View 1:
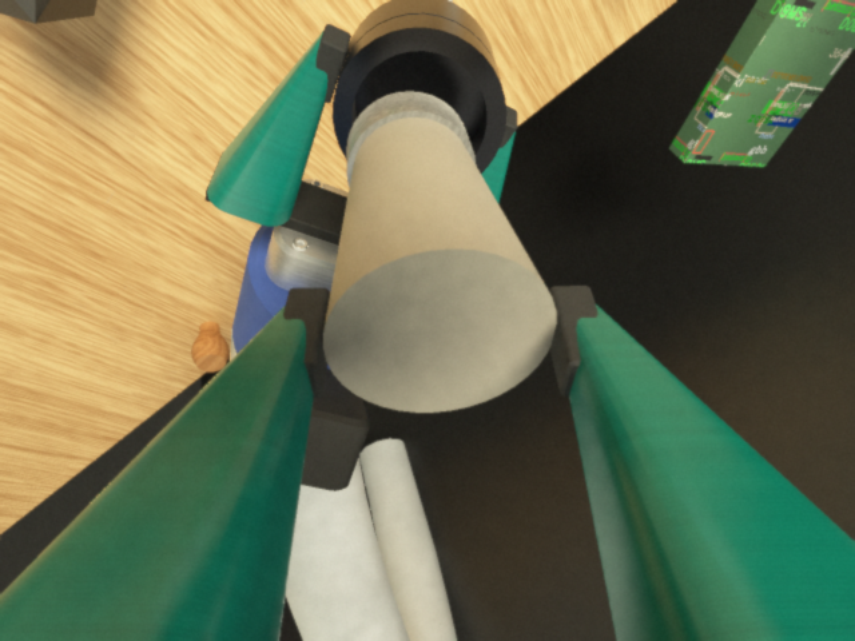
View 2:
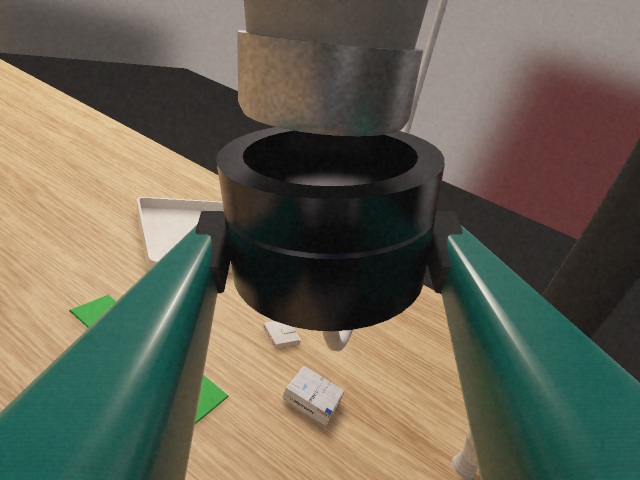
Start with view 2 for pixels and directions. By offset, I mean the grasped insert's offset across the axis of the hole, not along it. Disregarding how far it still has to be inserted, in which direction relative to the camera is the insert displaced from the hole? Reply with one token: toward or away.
toward
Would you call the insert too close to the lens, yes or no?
Yes
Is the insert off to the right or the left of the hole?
It's off to the left.
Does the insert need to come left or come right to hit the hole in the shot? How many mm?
Right, 1 mm
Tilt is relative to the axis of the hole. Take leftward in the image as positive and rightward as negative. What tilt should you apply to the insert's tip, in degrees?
-5°
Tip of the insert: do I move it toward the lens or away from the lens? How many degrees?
Away from the lens, 3°
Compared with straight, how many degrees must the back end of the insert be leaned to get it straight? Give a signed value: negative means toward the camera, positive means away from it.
-3°
